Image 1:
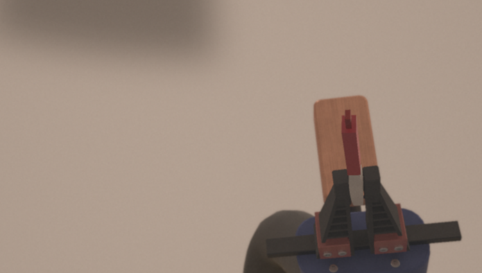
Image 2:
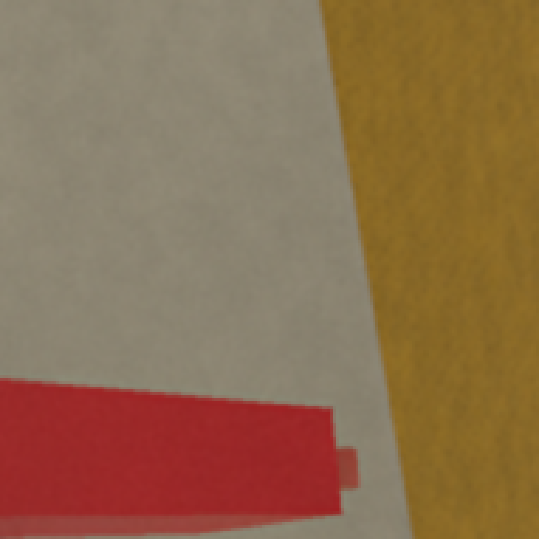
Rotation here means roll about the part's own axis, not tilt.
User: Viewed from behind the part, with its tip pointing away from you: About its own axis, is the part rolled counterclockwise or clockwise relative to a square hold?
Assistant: counterclockwise
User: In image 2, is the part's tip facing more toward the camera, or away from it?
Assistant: away
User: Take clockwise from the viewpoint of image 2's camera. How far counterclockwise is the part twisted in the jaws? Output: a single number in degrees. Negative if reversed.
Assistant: 7.6
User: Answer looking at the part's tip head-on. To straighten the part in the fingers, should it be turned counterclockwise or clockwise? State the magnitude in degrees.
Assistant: counterclockwise, 7.6°
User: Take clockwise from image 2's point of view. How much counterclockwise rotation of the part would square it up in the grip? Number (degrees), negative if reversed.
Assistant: -7.6
